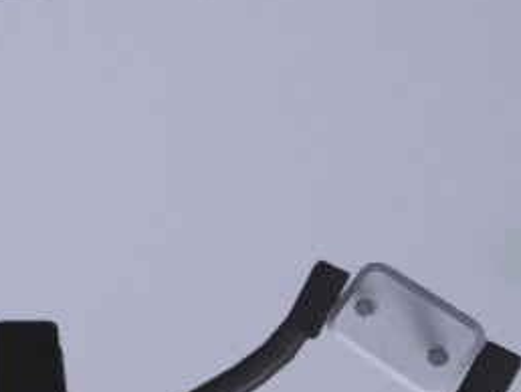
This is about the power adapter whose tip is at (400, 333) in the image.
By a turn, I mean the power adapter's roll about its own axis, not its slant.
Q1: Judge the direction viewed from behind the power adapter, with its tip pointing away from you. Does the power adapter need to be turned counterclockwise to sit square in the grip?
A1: No
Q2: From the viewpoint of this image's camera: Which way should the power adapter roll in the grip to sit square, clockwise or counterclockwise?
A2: Counterclockwise
